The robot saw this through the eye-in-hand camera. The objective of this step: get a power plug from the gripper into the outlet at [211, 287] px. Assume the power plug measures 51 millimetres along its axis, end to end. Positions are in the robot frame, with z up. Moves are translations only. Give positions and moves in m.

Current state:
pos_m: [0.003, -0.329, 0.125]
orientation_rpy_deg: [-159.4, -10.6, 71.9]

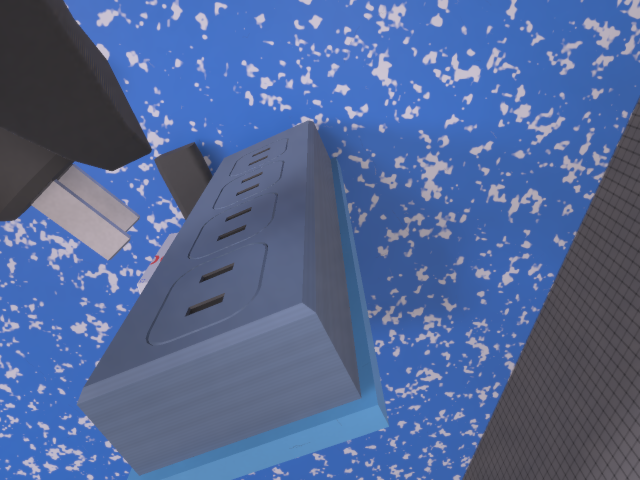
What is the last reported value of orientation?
[-159.4, -10.6, 71.9]
